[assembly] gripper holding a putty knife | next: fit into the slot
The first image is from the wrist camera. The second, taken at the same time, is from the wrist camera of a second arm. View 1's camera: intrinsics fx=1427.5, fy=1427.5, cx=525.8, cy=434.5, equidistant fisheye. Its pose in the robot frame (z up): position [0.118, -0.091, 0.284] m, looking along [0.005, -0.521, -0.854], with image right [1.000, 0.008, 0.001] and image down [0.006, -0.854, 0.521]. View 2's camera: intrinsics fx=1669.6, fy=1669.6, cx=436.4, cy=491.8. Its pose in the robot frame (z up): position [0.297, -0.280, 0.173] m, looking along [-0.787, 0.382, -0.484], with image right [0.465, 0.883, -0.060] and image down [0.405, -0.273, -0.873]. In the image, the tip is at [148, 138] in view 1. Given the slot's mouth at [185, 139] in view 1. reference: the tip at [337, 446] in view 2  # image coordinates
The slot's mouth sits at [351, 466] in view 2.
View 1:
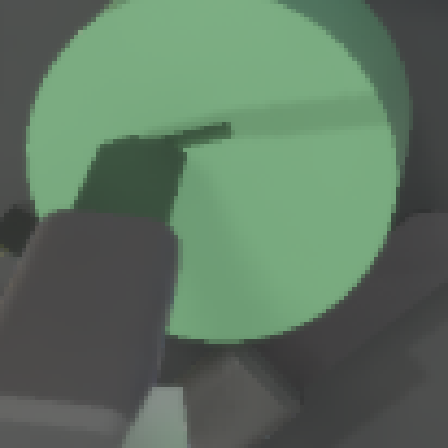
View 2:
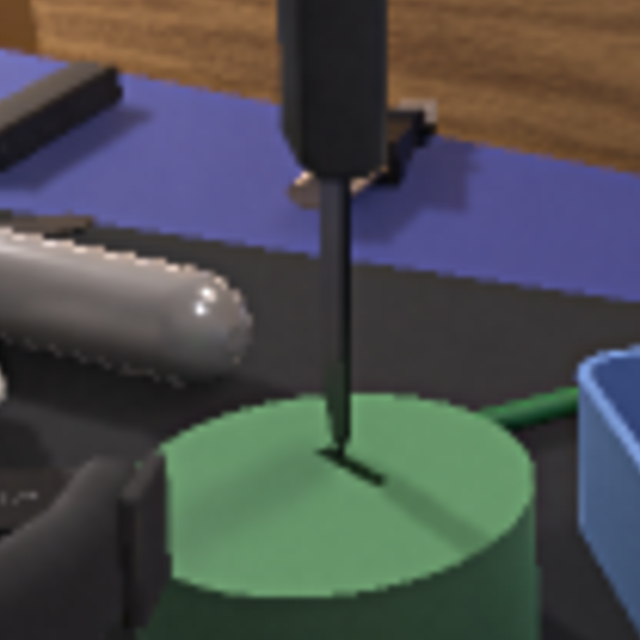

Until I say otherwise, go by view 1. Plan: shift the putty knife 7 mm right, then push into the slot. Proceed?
No. Tilt the putty knife's back end 7.5° left, pivoting on its tip. Turn it 22.9° counterclockwise, as seen from its back end. Then make that move, and guide it straight in.
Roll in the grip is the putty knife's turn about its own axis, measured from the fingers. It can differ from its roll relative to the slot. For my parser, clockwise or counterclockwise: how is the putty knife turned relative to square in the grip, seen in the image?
clockwise
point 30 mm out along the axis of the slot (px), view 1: [148, 199]
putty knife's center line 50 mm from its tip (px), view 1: [113, 237]
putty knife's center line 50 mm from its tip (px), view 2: [333, 190]
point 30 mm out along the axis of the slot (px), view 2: [336, 308]
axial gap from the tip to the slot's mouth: 1 mm
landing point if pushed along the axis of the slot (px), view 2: [337, 449]
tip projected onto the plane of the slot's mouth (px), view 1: [148, 137]
